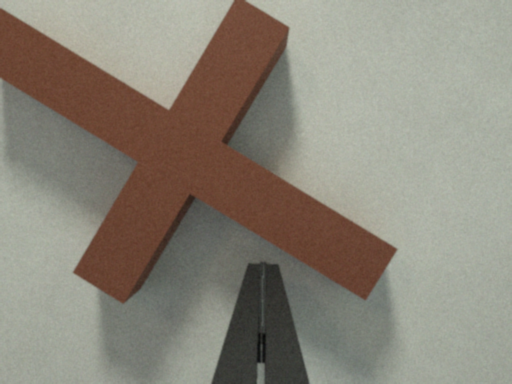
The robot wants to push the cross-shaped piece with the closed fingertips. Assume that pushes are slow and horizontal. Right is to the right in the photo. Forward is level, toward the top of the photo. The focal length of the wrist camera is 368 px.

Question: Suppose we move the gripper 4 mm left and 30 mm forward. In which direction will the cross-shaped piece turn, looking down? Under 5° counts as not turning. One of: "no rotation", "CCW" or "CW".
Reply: CCW
